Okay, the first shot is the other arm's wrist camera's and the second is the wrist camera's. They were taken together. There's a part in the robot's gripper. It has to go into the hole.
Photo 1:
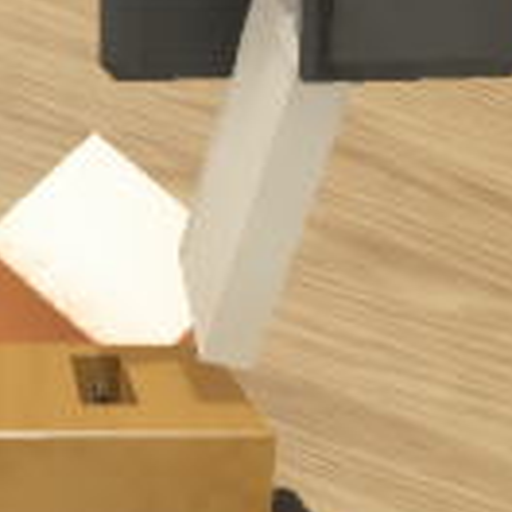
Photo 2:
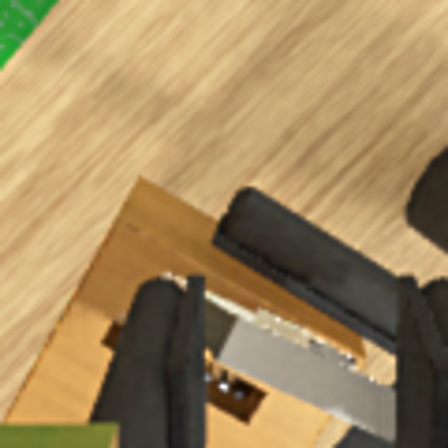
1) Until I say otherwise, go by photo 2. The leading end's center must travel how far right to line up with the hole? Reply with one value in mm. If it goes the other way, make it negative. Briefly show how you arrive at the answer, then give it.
Leading end at (229, 323), hole at (184, 368)
Gap along the axis ≈ 7.1 mm
Pushed straight in, it lands at (230, 309)
Its miss has a component of 38.9 px right
Scale that way ≈ 7.27 px/mm
Offset = 38.9 / 7.27 = 5.4 mm
Answer: -5.4

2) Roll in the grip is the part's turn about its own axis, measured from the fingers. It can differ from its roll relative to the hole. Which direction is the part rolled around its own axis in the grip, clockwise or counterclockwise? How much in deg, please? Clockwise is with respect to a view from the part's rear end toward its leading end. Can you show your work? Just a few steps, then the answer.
Across its leading end, its midline runs from (221, 339) to (238, 306)
Square in the fingers, that would run from (229, 341) to (229, 304)
So it's rolled about 29° clockwise
Answer: clockwise, 29 deg

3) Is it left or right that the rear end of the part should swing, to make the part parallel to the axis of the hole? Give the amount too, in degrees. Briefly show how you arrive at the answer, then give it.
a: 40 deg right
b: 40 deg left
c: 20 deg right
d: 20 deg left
Leading end at (229, 323)
20 mm back along its center line: (287, 360)
If it were straight, that would be at (226, 368)
The difference has a component of 59.6 px right
At about 8.52 px/mm, that's 59.6 / 8.52 = 7.0 mm
Its rear end leans asin(7.0 / 20) = 20° that way, so its leading end points left
Answer: d

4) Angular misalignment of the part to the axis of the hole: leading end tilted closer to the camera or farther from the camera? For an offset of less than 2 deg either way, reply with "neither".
farther

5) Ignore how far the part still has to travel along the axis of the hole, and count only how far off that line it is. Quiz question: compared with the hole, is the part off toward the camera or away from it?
Toward it

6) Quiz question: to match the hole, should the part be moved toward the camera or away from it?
Away from it

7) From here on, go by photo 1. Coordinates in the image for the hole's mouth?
(102, 378)

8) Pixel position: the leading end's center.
(211, 310)

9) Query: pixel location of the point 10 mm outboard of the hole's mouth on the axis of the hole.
(104, 278)

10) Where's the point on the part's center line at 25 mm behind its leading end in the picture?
(293, 58)

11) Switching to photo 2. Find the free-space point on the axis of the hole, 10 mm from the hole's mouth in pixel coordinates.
(180, 391)

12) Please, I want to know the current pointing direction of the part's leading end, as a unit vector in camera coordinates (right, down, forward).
[-0.35, -0.23, 0.91]

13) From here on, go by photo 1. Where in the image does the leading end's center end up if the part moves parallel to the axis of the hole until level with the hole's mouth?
(207, 380)

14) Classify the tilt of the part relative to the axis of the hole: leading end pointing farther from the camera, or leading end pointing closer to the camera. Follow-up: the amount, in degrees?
farther, 16 deg
